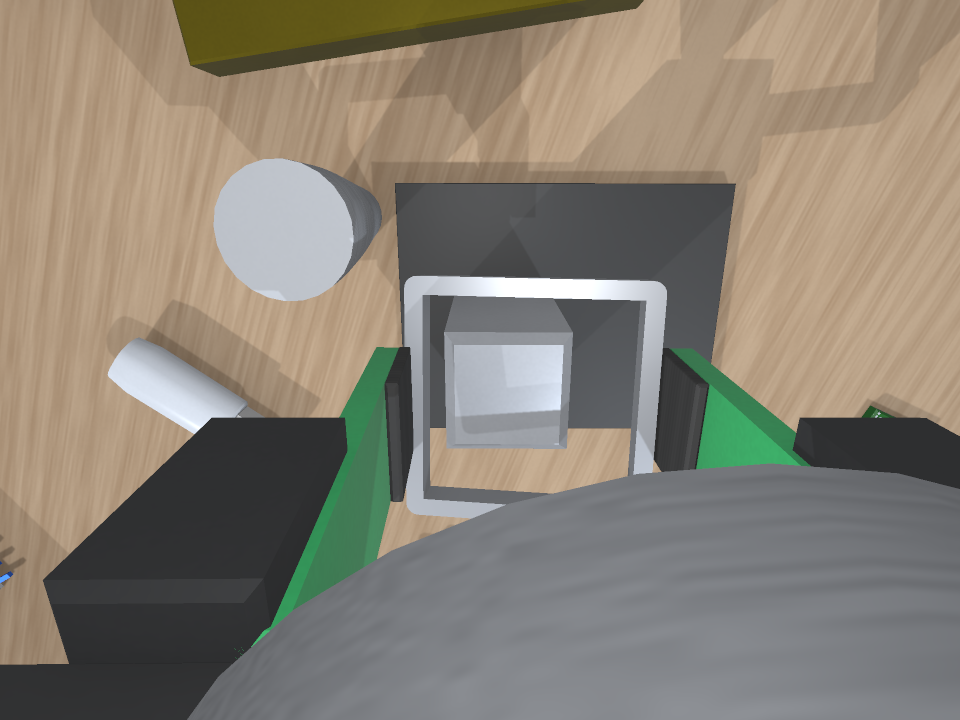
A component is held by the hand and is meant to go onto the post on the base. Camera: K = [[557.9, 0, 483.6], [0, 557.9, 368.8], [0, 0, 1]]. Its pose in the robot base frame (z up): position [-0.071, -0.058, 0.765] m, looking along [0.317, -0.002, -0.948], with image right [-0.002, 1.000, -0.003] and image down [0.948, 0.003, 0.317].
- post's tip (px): (507, 396)
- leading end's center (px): (529, 397)
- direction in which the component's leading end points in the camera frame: [0.12, -0.20, 0.97]
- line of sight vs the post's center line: 21.4°
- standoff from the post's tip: 8.4 mm
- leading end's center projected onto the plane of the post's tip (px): (526, 381)
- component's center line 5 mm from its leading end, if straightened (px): (531, 407)

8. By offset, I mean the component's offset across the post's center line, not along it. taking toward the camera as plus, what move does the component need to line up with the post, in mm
-2.5 mm

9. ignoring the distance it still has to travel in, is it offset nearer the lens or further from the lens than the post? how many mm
nearer the lens, 2.5 mm

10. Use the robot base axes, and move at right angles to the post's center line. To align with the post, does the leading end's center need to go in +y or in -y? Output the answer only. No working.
-y

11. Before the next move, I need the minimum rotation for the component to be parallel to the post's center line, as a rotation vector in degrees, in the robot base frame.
[-6, 7, 0]

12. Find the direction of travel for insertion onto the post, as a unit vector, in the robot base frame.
[0.00, 0.00, -1.00]

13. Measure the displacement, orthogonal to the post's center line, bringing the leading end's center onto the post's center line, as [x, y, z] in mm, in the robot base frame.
[3.1, -3.6, 0.0]

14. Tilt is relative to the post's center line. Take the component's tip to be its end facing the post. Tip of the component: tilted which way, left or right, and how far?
5.3° to the right

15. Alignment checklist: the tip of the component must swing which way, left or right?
left

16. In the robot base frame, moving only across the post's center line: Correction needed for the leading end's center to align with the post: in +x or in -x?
+x

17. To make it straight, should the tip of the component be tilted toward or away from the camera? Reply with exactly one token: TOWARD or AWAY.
TOWARD

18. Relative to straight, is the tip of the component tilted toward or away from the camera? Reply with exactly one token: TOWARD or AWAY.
AWAY
